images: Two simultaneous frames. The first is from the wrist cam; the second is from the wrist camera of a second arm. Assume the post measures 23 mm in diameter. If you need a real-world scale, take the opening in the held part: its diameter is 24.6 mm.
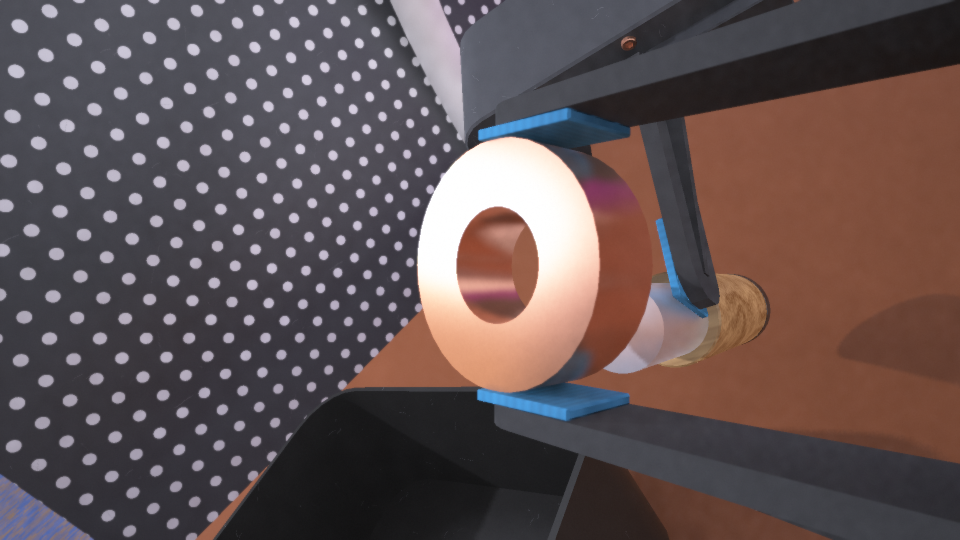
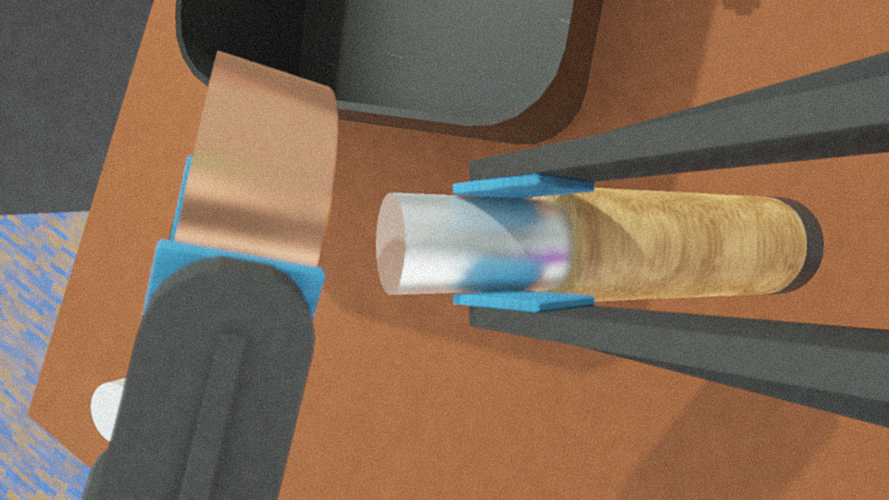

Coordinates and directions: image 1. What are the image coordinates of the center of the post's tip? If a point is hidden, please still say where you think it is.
(619, 328)
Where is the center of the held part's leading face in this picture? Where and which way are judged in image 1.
(550, 265)
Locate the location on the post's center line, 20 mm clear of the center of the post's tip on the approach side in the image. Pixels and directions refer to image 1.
(585, 333)
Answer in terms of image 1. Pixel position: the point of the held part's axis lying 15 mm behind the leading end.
(504, 265)
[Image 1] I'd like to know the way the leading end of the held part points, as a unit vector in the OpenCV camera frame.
[0.73, 0.00, 0.68]
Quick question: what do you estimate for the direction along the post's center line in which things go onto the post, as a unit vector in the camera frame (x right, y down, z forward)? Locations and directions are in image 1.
[0.58, 0.02, 0.82]
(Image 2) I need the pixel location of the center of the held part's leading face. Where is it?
(292, 232)
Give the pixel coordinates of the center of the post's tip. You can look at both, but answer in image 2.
(389, 243)
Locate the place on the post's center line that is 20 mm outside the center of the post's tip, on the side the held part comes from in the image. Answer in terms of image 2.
(298, 243)
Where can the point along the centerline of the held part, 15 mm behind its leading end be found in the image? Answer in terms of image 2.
(203, 214)
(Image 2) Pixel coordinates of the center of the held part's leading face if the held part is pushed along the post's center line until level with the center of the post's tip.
(414, 233)
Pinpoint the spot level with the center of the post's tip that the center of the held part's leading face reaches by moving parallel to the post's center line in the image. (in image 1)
(592, 267)
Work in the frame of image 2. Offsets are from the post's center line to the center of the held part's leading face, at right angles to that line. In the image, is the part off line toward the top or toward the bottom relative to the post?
Toward the top
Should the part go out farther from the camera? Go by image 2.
Yes
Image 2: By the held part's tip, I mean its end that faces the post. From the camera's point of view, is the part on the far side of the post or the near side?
The near side
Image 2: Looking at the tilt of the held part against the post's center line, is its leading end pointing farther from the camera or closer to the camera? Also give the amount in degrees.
Farther, 3 deg
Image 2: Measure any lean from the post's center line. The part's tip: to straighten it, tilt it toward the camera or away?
Toward, by 3°.
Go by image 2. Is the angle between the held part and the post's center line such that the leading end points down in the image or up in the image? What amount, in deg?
Down, 11 deg
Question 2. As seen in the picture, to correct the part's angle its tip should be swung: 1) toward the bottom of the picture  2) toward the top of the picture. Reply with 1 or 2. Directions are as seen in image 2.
2
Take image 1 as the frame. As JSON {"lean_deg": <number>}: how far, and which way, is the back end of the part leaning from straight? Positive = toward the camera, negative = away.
{"lean_deg": -12}
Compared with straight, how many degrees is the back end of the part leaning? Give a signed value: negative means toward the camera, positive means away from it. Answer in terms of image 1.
+12°
